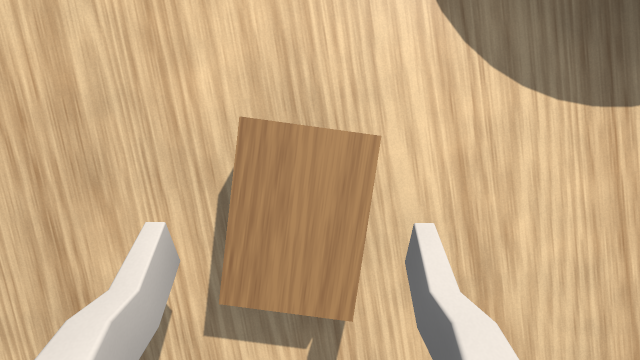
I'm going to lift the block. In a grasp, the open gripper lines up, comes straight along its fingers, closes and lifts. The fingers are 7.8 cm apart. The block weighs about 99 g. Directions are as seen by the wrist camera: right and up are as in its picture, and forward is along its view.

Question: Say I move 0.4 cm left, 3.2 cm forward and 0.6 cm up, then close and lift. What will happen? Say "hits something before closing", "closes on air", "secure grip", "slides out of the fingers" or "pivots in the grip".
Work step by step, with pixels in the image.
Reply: Open fingertips: [192, 216] and [382, 217]
Their height above the table: 2.8 cm
Way in: clear.
The fingers overlap it by 2.9 cm from their tips.
Width at the pads: 5.4 cm
Once gripped, the pads press on it about 5° from head-on.
Weight: about 99 g
Center of mass: [301, 209]
The pads can hold that.
Answer: secure grip
